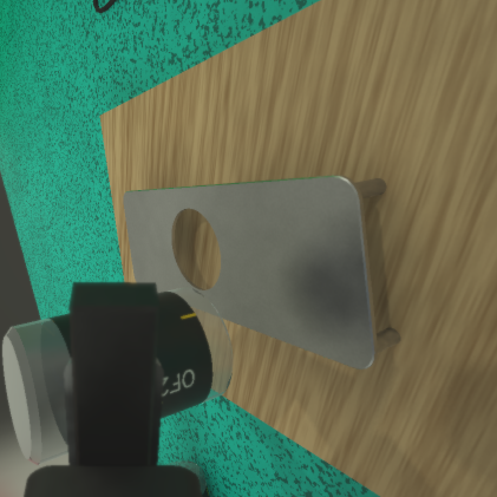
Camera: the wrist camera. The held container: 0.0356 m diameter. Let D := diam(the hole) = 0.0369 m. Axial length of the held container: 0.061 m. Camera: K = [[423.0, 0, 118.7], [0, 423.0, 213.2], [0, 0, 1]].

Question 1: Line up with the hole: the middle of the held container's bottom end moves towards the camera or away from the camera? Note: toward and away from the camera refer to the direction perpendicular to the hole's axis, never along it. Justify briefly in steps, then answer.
Leading end at (200, 339), hole at (194, 249)
Gap along the axis ≈ 29.4 mm
Pushed straight in, it lands at (267, 315)
Its miss has a component of 48.0 px towards the camera
Scale that way ≈ 1.48 px/mm
Offset = 48.0 / 1.48 = 32.4 mm
Final answer: Away

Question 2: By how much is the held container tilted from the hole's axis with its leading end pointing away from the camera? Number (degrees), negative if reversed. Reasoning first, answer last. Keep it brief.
If it were straight, the held container would be seen about 60° from end-on
It's seen about 58° from end-on
Its rear end leans 60 - 58 = 2° towards the camera, so its leading end points away from the camera
Final answer: +2

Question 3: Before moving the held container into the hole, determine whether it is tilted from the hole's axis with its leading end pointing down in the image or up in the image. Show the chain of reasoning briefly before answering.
Leading end at (200, 339)
50 mm back along its center line: (55, 382)
If it were straight, that would be at (56, 390)
The difference has a component of 8.3 px up in the image
At about 3.74 px/mm, that's 8.3 / 3.74 = 2.2 mm
Its rear end leans asin(2.2 / 50) = 3° that way, so its leading end points down in the image
Final answer: Down
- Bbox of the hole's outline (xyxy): [171, 208, 220, 290]
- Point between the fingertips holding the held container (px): (114, 357)
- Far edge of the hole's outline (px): (174, 258)
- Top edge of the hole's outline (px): (181, 210)
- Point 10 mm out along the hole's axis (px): (175, 254)
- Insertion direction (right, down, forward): [0.90, -0.17, 0.41]
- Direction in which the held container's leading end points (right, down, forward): [0.90, -0.11, 0.43]
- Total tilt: 3°
